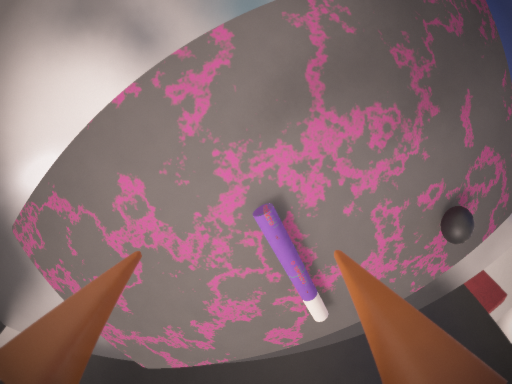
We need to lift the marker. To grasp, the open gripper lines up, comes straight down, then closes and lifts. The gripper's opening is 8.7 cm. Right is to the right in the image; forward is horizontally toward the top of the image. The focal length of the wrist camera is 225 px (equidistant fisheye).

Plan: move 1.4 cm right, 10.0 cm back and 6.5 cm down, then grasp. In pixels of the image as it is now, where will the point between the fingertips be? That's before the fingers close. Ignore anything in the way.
(260, 298)

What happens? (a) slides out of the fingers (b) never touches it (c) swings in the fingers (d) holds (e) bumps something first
e
